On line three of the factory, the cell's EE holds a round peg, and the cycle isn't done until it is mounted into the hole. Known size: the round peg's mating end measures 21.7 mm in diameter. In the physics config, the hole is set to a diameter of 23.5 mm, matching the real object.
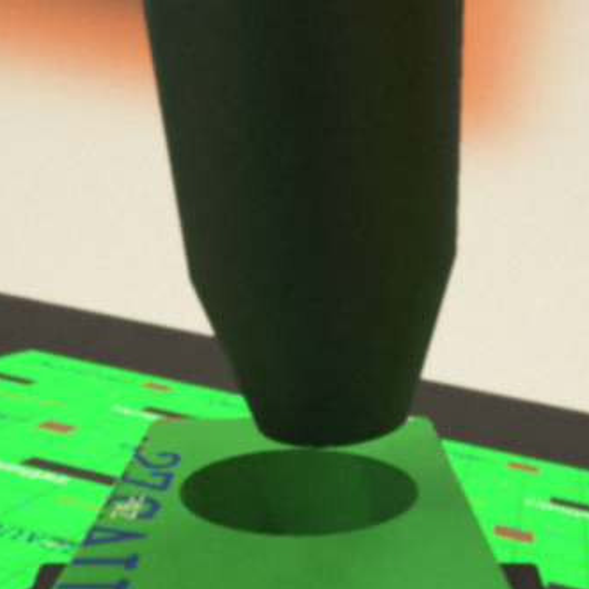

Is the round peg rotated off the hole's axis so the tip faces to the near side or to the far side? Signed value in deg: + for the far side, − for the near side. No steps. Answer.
+6
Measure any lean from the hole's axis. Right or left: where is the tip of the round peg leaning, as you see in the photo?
right
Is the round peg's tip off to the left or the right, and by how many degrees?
The right, 5°
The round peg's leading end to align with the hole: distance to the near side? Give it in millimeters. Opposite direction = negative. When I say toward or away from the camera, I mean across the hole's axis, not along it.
-2
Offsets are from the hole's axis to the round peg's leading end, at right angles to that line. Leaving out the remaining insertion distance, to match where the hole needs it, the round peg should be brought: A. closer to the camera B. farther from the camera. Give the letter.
B
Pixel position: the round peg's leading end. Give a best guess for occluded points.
(332, 415)
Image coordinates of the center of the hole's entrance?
(298, 486)
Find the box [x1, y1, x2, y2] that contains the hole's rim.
[178, 449, 418, 535]
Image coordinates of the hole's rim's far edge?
(300, 448)
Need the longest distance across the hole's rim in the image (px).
240 px
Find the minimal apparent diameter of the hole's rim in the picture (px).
87 px
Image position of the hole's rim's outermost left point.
(180, 486)
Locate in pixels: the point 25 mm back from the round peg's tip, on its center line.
(308, 78)
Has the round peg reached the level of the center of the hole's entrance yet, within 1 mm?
no
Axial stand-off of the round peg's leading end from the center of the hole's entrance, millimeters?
8 mm
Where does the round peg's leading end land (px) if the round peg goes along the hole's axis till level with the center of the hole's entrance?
(331, 493)
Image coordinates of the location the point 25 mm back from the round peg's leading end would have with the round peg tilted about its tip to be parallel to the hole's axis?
(337, 78)
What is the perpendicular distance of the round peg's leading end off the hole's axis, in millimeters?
4 mm
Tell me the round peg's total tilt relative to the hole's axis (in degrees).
8 degrees
